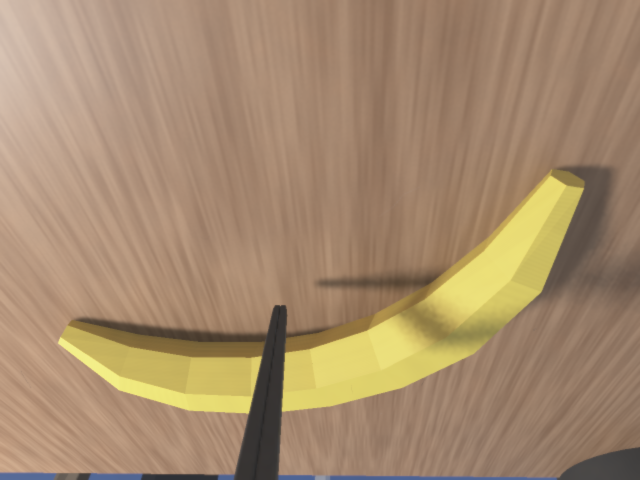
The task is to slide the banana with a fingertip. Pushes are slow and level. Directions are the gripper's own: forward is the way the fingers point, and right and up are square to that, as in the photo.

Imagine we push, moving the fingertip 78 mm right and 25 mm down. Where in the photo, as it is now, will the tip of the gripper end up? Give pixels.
(486, 357)

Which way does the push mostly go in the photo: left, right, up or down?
right

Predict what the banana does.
It slides, and turns clockwise by about 25° (seen from above).
